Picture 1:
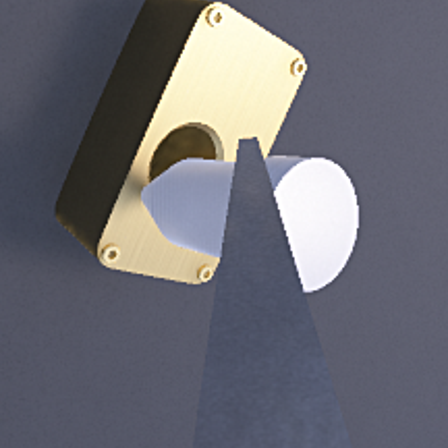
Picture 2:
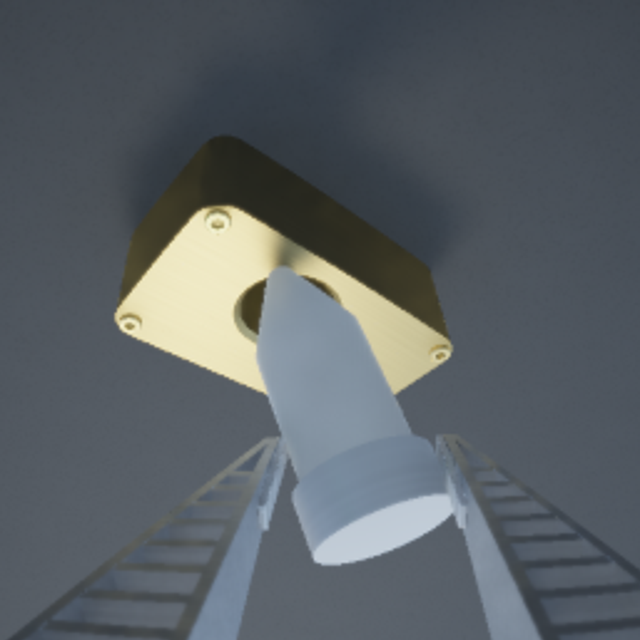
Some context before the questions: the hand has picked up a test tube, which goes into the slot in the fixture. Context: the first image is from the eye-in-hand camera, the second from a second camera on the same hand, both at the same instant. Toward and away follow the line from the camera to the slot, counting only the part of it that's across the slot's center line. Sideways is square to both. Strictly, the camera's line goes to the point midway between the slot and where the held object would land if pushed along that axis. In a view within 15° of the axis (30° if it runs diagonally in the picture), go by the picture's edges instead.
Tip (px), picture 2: [279, 275]
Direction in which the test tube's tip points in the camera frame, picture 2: [-0.34, -0.84, 0.43]

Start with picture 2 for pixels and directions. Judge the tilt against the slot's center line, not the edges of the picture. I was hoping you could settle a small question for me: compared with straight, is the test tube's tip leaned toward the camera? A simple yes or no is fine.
Yes

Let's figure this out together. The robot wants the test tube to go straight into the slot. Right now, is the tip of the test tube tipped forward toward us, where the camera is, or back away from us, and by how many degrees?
Forward toward us, 5 degrees.
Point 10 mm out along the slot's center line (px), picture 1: [204, 176]
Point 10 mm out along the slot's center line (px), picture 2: [289, 339]

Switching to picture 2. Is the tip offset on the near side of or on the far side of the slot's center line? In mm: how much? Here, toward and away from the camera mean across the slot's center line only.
Near side, 17.9 mm

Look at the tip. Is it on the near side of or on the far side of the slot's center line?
Near side
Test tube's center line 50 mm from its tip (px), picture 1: [245, 213]
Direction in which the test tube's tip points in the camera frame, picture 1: [-0.68, -0.05, 0.73]
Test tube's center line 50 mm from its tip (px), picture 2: [343, 429]
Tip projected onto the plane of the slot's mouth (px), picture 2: [279, 269]
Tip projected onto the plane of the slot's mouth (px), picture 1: [145, 192]
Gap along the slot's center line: 2.4 mm
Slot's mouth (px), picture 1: [187, 166]
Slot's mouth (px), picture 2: [288, 314]
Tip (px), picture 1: [149, 195]

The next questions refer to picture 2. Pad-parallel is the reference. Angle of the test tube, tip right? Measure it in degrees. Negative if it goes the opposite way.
-20

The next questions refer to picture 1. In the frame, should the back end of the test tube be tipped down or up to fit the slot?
down

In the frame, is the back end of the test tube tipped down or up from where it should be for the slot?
up
